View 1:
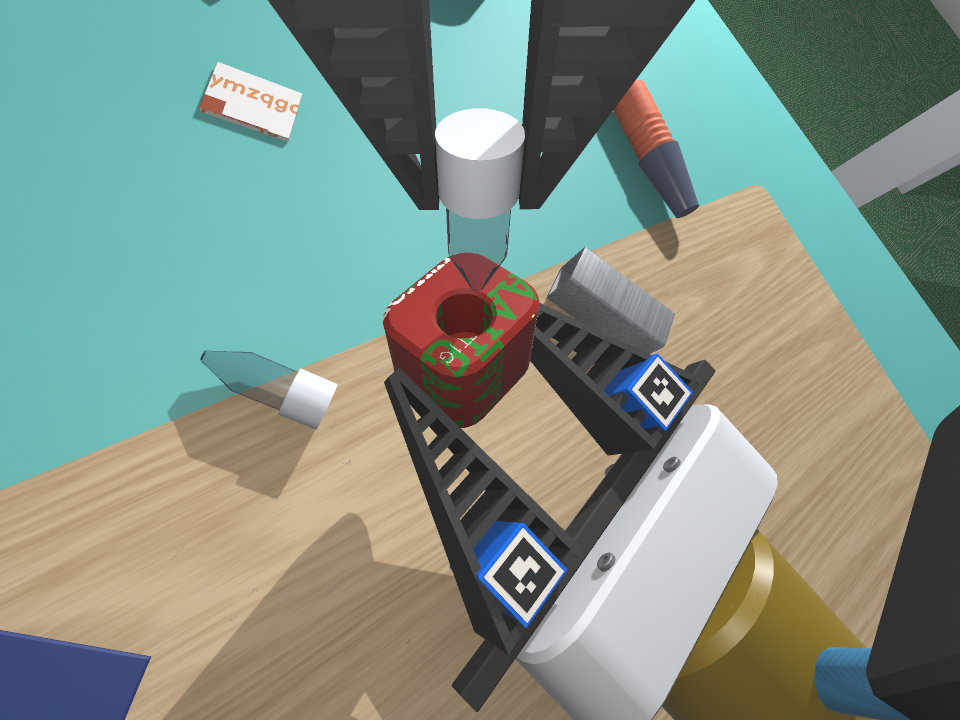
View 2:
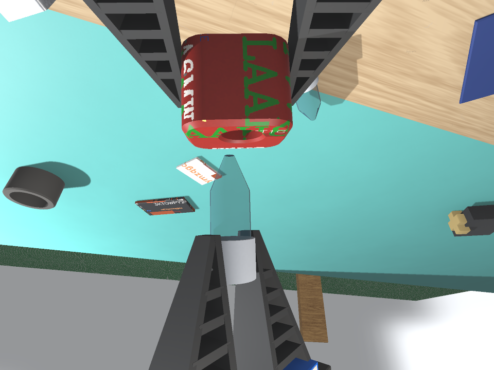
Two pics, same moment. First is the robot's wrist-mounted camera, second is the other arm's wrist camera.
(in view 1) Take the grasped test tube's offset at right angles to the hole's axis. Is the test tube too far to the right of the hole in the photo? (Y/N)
Y

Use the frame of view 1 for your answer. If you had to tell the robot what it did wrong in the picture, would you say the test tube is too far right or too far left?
I'd say it's too far right.

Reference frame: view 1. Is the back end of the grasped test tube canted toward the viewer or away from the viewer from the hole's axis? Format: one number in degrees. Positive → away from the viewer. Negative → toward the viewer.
0.4

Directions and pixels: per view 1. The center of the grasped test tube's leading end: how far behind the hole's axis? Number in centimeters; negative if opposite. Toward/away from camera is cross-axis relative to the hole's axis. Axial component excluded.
0.32

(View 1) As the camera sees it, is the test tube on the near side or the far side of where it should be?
the far side

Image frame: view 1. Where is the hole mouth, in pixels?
(464, 312)

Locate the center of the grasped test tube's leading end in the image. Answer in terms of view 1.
(477, 286)

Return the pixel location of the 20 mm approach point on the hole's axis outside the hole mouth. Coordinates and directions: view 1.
(462, 254)

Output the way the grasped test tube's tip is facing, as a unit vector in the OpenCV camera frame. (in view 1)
[0.00, 0.57, 0.82]

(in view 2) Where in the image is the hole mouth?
(242, 137)

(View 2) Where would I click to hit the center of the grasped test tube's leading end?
(229, 155)

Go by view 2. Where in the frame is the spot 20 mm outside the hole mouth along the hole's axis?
(244, 195)

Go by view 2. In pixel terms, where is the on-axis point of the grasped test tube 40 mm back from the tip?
(231, 277)

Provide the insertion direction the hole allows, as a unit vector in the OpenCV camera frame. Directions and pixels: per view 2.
[-0.03, -0.99, 0.11]

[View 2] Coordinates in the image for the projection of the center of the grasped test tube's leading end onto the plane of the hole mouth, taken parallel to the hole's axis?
(228, 137)

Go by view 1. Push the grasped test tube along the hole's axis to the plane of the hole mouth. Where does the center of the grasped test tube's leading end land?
(477, 303)
